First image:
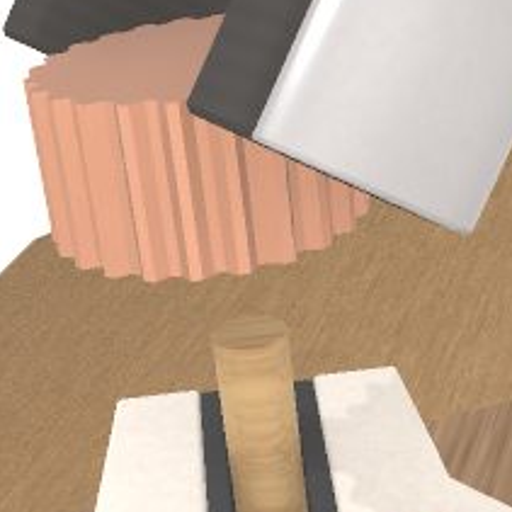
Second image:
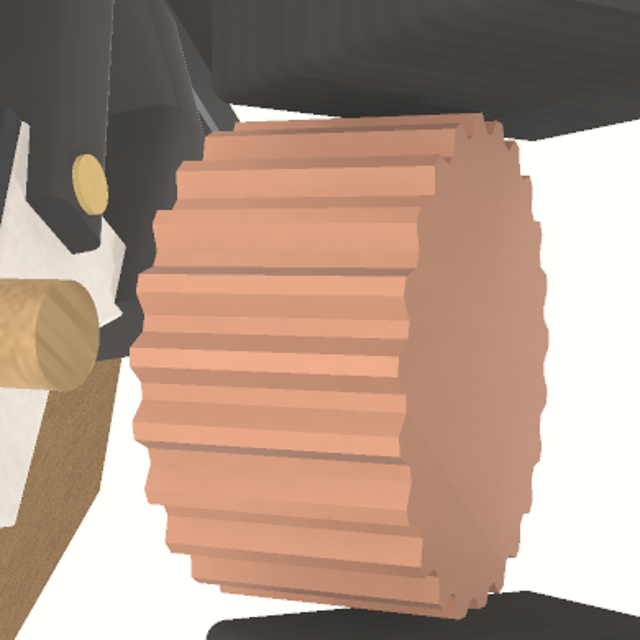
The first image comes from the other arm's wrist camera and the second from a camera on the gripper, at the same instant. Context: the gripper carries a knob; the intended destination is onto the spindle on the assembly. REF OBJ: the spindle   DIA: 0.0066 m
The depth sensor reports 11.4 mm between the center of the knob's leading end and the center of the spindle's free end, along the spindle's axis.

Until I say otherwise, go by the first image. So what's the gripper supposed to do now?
Move the knob 2.0 mm to the right. Then guide it straight on.
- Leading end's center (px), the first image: [210, 214]
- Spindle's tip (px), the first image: [249, 331]
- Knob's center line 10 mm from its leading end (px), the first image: [194, 99]
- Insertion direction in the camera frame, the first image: [0.14, 0.92, 0.38]
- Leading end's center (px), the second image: [253, 358]
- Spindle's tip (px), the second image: [68, 335]
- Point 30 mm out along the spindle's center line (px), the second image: [567, 355]
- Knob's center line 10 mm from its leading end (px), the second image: [418, 364]
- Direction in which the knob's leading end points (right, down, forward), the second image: [-0.92, -0.04, 0.39]
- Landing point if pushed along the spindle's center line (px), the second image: [85, 351]
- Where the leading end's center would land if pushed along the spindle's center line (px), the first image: [226, 335]
